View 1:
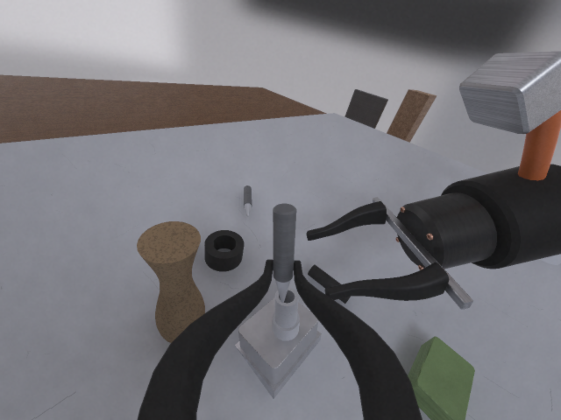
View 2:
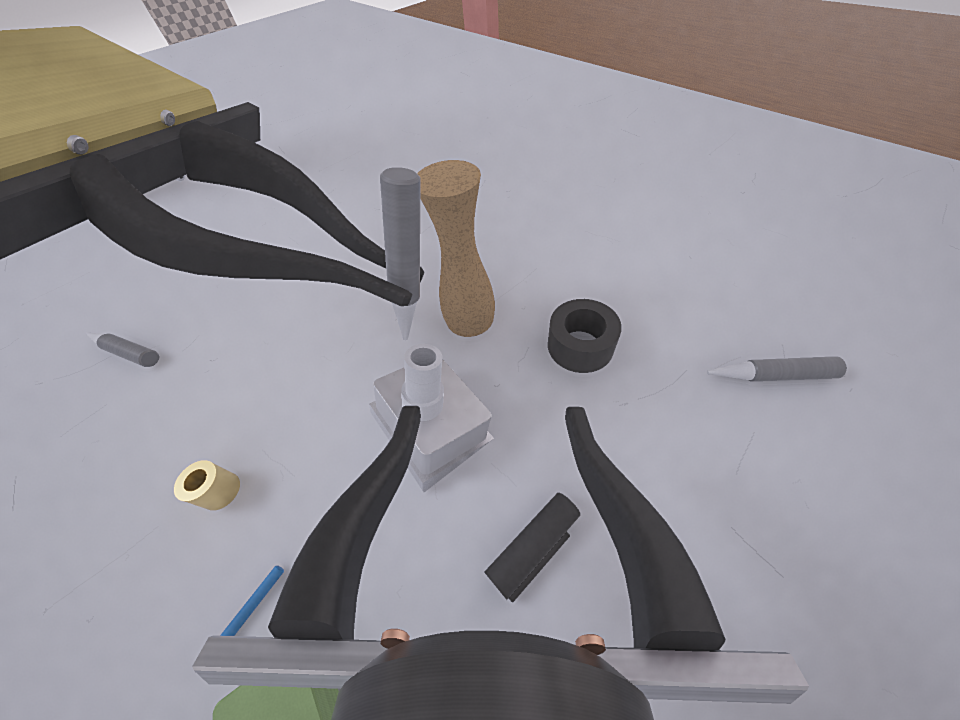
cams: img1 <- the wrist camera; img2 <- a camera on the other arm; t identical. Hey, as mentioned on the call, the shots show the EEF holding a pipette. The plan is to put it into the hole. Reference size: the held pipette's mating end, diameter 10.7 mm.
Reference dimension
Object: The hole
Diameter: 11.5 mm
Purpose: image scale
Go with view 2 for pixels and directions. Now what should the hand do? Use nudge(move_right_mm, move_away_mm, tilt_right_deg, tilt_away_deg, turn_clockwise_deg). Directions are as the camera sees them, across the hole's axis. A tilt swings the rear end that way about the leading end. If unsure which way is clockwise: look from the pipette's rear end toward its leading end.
nudge(7.8, -5.7, 0, 0, 0)

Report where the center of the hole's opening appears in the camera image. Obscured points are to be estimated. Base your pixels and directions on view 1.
[286, 296]

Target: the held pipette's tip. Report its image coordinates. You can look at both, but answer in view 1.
[282, 301]

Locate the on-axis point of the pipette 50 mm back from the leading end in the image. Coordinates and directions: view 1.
[283, 239]

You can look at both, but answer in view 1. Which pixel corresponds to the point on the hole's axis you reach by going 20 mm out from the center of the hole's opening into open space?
[287, 275]

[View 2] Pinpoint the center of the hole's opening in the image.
[423, 356]

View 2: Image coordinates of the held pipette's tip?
[405, 338]

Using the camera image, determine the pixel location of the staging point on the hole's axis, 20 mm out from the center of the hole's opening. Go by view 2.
[424, 322]

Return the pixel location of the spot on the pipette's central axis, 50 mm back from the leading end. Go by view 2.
[402, 233]

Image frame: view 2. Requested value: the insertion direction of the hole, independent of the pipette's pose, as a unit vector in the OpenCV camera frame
[-0.12, 0.69, 0.71]

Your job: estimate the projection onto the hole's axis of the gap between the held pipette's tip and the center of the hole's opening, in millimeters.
5.7 mm

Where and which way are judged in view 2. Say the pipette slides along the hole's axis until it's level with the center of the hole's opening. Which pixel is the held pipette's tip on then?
[405, 347]

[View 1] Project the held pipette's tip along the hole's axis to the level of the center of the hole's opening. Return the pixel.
[282, 307]

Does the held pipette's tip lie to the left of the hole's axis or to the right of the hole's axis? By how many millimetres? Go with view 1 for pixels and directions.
Left, 2.9 mm
